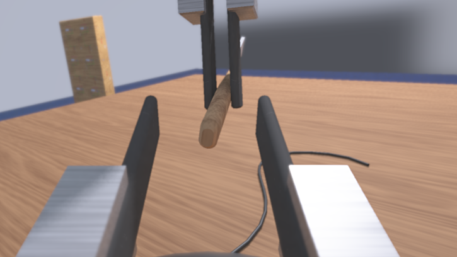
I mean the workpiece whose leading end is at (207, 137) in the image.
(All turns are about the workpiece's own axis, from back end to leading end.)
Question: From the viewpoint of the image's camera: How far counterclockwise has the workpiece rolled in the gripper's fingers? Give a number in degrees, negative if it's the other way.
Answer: -15
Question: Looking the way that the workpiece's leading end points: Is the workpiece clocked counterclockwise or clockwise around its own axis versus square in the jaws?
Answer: Counterclockwise
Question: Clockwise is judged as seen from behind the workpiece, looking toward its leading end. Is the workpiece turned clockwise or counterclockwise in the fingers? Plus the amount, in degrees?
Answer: Counterclockwise, 15°
